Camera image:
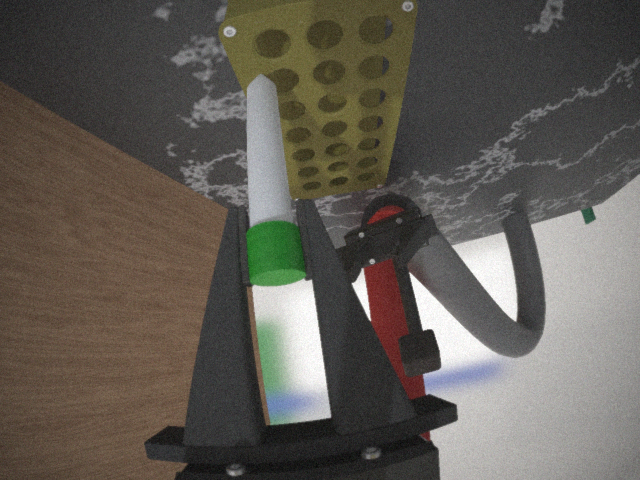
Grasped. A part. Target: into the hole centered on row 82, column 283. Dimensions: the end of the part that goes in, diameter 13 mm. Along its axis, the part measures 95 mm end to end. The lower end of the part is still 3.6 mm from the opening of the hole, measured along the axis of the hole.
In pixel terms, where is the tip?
(261, 76)

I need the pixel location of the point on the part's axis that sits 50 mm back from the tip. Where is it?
(265, 153)

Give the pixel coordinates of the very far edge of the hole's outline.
(283, 93)

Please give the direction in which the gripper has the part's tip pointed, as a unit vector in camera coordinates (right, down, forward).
[-0.16, -0.90, 0.39]

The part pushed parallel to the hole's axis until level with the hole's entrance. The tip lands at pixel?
(260, 72)

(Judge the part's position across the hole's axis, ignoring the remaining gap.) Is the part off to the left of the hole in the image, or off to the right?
It's off to the left.

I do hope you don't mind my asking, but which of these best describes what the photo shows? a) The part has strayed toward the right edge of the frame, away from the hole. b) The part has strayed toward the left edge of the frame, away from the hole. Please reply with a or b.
b

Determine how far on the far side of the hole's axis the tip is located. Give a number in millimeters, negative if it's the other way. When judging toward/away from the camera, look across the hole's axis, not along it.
-7.7

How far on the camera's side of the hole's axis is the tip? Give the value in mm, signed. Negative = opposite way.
7.7

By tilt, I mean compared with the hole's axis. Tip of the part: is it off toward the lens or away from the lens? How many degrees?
Away from the lens, 6°

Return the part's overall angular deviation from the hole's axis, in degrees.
6°
